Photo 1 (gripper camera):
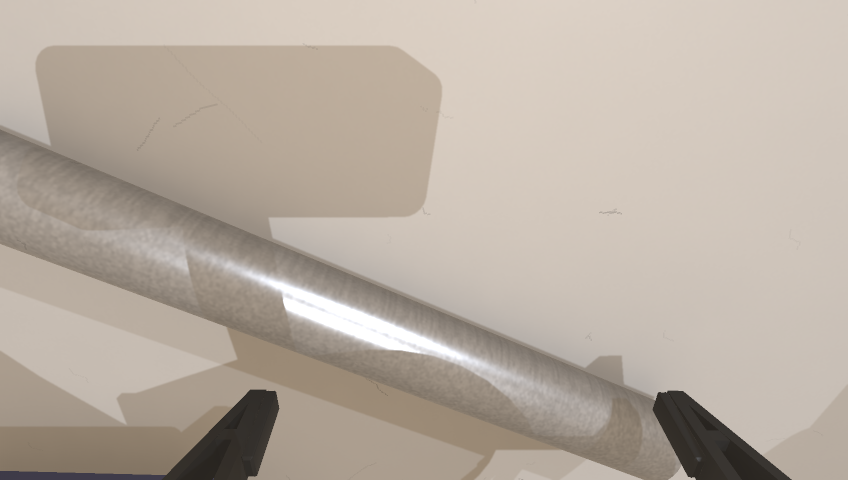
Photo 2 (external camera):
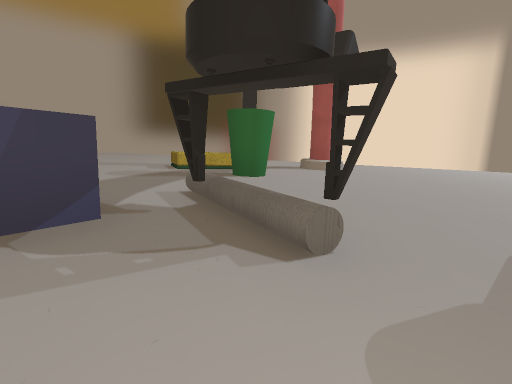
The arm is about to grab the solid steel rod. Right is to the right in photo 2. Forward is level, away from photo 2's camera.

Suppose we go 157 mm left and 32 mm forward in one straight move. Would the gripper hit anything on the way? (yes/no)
yes
